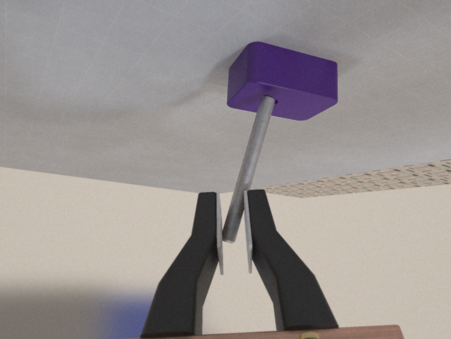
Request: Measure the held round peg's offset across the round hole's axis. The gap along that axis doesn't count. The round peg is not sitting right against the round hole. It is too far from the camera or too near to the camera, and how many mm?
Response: Too near to the camera, by 10 mm.
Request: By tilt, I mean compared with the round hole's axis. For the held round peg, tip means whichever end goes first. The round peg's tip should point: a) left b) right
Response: a
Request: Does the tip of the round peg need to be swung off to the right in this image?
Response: No.
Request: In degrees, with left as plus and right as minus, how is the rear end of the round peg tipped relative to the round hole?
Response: +14°
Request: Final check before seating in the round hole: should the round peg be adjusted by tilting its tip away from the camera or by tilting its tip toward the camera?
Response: It should be adjusted by tilting its tip 2° away from the camera.
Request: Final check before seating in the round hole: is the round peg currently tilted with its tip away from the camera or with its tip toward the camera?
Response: It is tilted with its tip 2° toward the camera.
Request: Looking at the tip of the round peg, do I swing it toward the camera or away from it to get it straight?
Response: Away
